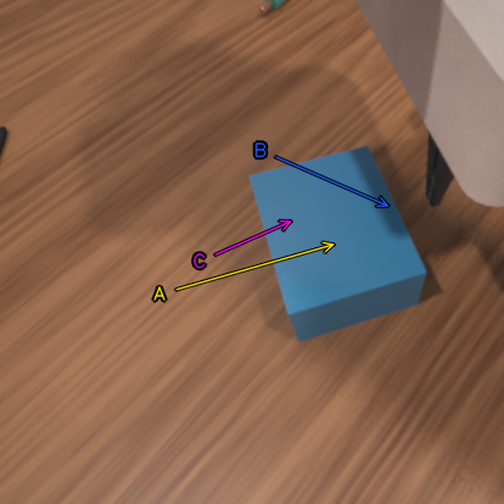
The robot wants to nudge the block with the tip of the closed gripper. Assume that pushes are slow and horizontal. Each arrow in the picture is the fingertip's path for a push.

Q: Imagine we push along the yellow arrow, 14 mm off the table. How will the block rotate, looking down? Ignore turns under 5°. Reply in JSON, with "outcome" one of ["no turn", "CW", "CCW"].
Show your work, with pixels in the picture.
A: The push goes from (176, 289) to (333, 244).
In the picture, it goes mostly right.
The center of mass is at (333, 241).
The push's line passes through the center of mass.
Pushing right, through the center of mass, slides it with almost no turn.
Answer: {"outcome": "no turn"}
